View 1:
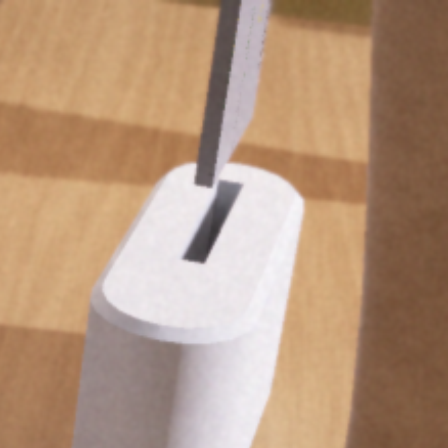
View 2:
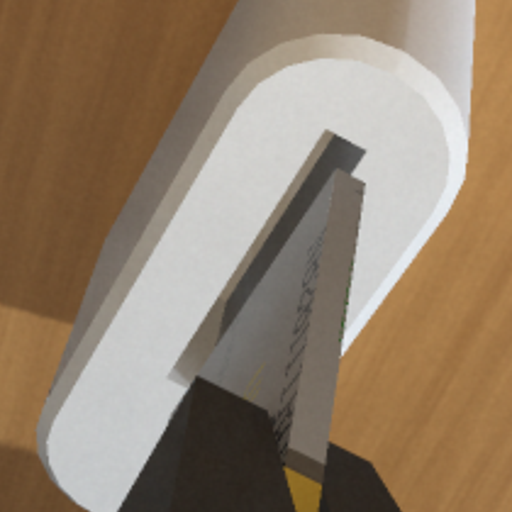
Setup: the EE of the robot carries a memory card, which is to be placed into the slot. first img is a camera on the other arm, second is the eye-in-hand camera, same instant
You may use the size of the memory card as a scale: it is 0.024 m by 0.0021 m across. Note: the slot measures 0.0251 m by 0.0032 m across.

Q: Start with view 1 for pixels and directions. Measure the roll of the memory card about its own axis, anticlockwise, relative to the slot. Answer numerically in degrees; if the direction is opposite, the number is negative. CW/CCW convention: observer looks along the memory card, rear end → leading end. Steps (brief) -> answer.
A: Across its leading end, its midline runs from (214,149) to (233,152)
Matched to the slot, that would run from (214,149) to (233,152)
So it's rolled about 0°
Final answer: 0
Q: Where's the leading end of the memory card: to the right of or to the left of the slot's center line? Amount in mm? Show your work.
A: Leading end at (224,150), slot at (211,219)
Gap along the axis ≈ 7.3 mm
Pushed straight in, it lands at (214,211)
Its miss has a component of 1.4 px to the right
Scale that way ≈ 8.84 px/mm
Offset = 1.4 / 8.84 = 0.2 mm
Final answer: Right, 0.2 mm
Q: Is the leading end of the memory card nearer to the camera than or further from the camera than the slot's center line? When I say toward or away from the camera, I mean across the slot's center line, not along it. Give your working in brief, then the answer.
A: View 1: leading end at (224,150), slot at (211,219)
View 2: leading end at (261,305), slot at (259,272)
Let g be the gap along the axis, d the offset away from view 1's camera, and s the offset to the right in view 1
s ≈ 0.2 mm
In view 1 it looks 7.7 mm out along the axis: 0.92 g + 0.38 d = 7.7
In view 2 it looks 2.2 mm out along the axis: 0.57 g - 0.81 d + 0.14 s = 2.2
Solving: g = 7.3 mm, d = 2.5 mm
Final answer: Further
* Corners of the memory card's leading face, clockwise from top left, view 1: (234,115), (252,118), (212,189), (193,185)
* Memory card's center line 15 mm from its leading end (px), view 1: (244,20)
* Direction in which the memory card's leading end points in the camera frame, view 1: [-0.08, 0.85, 0.52]
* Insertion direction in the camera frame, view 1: [-0.08, 0.85, 0.52]
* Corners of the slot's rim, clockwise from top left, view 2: (325,128), (367,150), (202,396), (165,378)
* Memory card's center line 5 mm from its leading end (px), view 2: (251,350)
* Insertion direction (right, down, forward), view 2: [0.14, -0.64, 0.76]
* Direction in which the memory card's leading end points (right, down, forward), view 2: [0.14, -0.64, 0.76]
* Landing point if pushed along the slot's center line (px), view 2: (274,245)
